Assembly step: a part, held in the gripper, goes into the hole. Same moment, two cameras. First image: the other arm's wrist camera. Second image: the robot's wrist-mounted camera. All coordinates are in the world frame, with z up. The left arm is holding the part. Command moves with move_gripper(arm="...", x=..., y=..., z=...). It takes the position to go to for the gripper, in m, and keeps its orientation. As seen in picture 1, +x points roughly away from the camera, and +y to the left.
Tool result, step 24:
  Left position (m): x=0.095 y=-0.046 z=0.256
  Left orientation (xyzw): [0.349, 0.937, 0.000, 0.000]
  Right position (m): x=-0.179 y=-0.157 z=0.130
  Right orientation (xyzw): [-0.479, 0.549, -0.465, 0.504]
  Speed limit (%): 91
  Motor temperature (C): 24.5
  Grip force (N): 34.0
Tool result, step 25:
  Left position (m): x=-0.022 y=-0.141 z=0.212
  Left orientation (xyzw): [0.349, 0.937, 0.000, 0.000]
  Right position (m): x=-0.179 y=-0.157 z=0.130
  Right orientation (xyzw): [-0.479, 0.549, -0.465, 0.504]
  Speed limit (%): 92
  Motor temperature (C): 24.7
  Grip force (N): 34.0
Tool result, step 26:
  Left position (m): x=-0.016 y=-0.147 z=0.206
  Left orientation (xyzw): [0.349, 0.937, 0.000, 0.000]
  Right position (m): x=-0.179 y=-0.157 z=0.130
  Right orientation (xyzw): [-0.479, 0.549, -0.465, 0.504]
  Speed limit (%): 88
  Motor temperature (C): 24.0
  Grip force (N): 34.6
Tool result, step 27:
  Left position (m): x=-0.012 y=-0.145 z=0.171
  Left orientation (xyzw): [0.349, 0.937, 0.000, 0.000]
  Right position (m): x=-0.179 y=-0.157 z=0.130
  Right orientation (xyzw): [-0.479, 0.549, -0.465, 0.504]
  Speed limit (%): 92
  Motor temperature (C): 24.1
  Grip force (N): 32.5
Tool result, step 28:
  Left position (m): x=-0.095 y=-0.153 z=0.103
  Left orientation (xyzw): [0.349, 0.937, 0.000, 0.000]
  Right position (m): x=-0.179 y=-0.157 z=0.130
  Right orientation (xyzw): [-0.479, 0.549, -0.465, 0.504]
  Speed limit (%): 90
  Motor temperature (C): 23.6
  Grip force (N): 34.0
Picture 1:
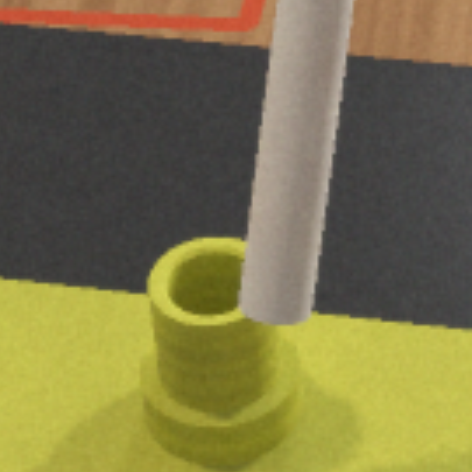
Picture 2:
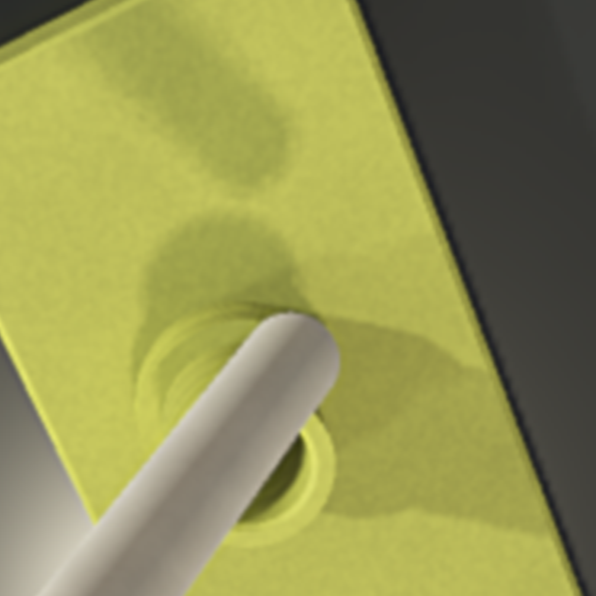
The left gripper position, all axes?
x=-0.095 y=-0.153 z=0.103
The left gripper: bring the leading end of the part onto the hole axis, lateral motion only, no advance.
move_gripper(arm="left", x=-0.087, y=-0.146, z=0.103)
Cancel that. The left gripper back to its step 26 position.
move_gripper(arm="left", x=-0.016, y=-0.147, z=0.206)
